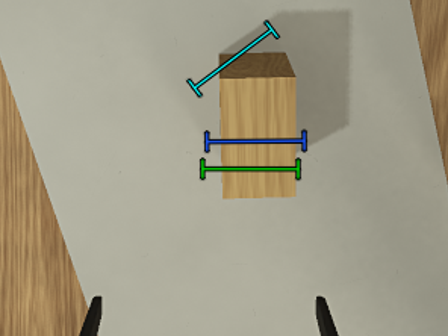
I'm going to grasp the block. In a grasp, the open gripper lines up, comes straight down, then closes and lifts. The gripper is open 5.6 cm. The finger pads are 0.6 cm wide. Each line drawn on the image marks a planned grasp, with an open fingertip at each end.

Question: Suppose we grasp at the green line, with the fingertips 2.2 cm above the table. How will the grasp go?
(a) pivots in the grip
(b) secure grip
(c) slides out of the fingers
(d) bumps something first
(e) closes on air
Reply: b
